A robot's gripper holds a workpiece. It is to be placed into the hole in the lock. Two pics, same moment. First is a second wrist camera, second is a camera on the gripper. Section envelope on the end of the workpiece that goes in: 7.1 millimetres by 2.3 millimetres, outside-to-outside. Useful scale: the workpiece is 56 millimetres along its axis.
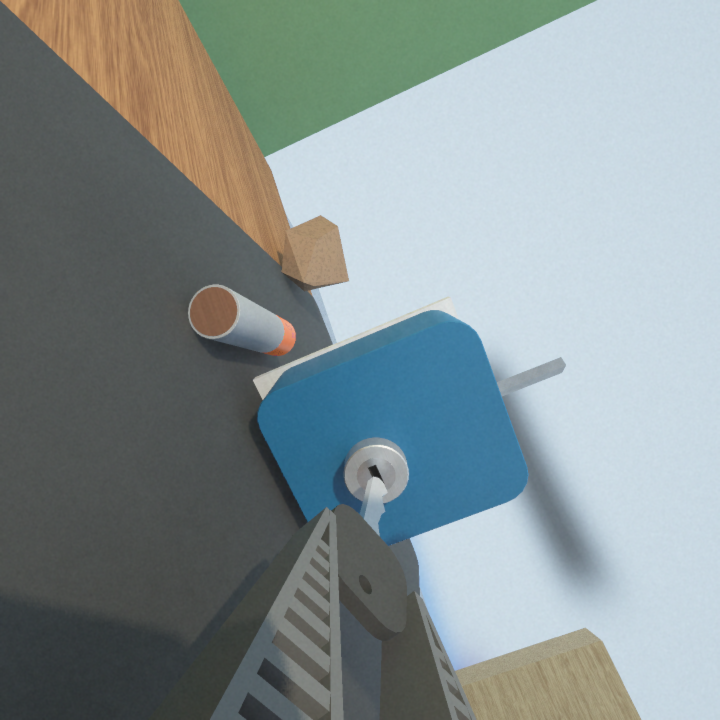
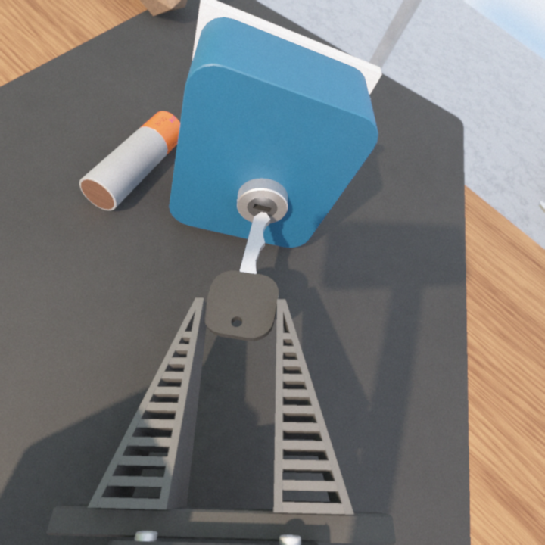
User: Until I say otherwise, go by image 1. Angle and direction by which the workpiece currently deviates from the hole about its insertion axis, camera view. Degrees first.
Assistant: 19° counterclockwise
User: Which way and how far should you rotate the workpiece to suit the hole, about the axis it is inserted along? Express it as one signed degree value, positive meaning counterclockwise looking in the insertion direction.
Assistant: -19°
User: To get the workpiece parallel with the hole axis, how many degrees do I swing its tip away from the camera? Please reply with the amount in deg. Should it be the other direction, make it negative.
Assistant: -6
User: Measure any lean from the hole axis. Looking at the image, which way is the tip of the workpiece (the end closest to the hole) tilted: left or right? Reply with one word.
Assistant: right
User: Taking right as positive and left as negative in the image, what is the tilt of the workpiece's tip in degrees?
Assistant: 7°
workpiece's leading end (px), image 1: [378, 482]
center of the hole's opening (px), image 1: [376, 475]
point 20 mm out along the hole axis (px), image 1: [378, 510]
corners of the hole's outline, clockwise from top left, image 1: [367, 467], [375, 464], [384, 483], [376, 486]
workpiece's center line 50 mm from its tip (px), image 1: [359, 586]
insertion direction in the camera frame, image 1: [0.00, -0.23, 0.97]
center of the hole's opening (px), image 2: [262, 208]
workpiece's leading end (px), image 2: [263, 214]
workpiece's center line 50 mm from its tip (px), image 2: [237, 322]
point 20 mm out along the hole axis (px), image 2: [260, 244]
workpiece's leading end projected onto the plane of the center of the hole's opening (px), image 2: [264, 207]
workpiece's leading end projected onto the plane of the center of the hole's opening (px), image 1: [378, 476]
